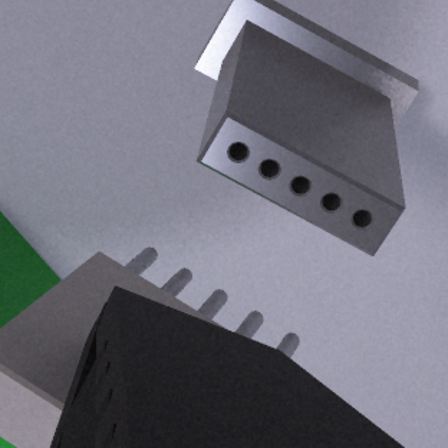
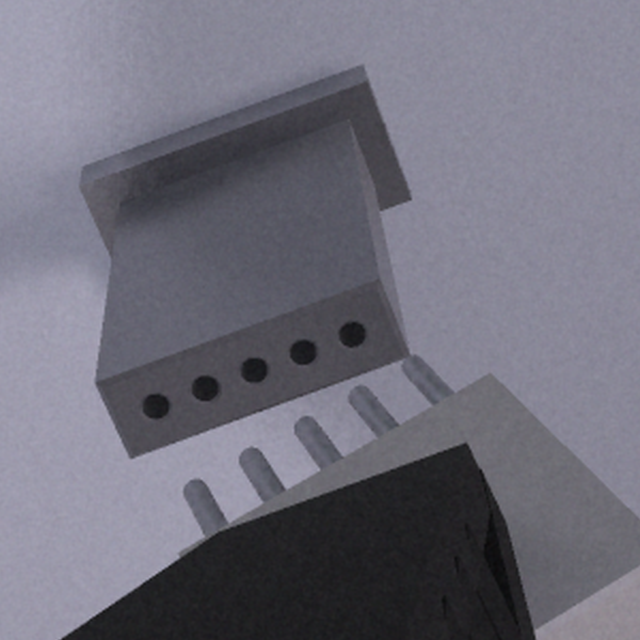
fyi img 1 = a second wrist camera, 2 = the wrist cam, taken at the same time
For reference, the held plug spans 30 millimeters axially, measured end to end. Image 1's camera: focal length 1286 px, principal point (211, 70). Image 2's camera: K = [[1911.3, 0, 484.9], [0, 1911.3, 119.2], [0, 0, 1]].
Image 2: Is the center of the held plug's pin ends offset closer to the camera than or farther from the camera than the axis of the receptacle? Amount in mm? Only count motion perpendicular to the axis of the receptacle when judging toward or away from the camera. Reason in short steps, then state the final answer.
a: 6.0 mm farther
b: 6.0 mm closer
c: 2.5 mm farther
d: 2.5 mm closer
Image 2: leading end at (305, 427), receptacle at (254, 372)
Image 1: leading end at (220, 297), receptacle at (300, 186)
Let g be the gap along the axis, d the offset away from image 2's camera, and s the offset to the right in image 2
s ≈ 2.9 mm
In image 2 it looks 3.2 mm out along the axis: 0.44 g + 0.9 d - 0.02 s = 3.2
In image 1 it looks 9.7 mm out along the axis: 0.39 g - 0.65 d - 0.65 s = 9.7
Solving: g = 19.7 mm, d = -6.0 mm
Answer: b

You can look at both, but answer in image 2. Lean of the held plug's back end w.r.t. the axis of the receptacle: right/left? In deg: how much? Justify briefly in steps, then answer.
Leading end at (305, 427)
10 mm back along its center line: (359, 502)
If it were straight, that would be at (313, 518)
The difference has a component of 47.0 px right
At about 19.45 px/mm, that's 47.0 / 19.45 = 2.4 mm
Its back end leans asin(2.4 / 10) = 14° that way, so its leading end points left
Answer: 14° right

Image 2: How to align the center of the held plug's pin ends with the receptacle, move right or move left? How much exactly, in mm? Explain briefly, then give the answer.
Leading end at (305, 427), receptacle at (254, 372)
Gap along the axis ≈ 19.7 mm
Pushed straight in, it lands at (293, 286)
Its miss has a component of 44.1 px right
Scale that way ≈ 15.13 px/mm
Offset = 44.1 / 15.13 = 2.9 mm
Answer: 2.9 mm left

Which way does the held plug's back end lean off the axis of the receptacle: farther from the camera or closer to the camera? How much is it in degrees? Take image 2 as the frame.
3° closer

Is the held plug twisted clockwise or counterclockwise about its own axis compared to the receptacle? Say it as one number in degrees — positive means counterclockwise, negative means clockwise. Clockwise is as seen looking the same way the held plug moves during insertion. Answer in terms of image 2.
3

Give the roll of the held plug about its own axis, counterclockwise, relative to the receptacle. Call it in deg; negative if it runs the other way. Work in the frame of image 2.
3

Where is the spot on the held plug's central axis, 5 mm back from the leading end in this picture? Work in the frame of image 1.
(202, 317)

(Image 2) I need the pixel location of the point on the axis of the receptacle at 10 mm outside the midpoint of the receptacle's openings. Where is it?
(256, 443)

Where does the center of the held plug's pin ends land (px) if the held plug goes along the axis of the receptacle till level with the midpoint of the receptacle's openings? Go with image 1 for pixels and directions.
(235, 203)
